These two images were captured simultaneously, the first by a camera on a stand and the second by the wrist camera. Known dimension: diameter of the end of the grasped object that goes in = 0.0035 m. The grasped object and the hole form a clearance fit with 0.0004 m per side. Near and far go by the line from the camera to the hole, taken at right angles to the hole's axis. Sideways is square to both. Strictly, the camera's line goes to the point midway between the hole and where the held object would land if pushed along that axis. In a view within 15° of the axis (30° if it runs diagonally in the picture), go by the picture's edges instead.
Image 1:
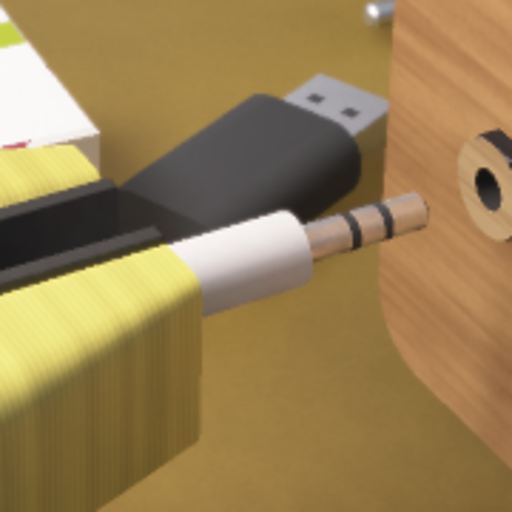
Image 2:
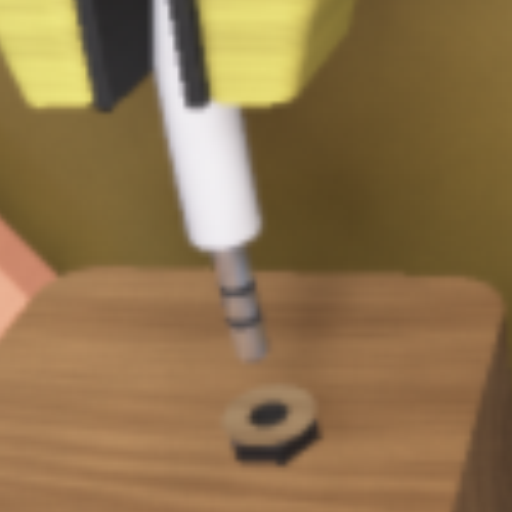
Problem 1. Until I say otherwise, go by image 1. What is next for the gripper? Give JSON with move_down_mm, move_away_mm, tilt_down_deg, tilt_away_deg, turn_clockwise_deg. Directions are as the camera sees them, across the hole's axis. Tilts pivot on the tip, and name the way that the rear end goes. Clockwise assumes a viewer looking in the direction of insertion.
{"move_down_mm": 0.0, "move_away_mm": 0.0, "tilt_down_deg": 0, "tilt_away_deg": 0, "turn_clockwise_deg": 0}
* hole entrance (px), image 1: [488, 189]
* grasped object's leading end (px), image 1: [422, 209]
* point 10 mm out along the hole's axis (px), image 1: [398, 216]
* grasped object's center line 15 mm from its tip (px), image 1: [283, 251]
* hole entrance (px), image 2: [268, 414]
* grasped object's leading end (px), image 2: [253, 355]
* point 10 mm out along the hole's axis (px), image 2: [248, 332]
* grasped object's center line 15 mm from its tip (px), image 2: [222, 219]
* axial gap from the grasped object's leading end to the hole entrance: 7.4 mm
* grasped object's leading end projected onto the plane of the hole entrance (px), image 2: [268, 415]
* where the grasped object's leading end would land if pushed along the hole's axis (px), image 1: [488, 188]
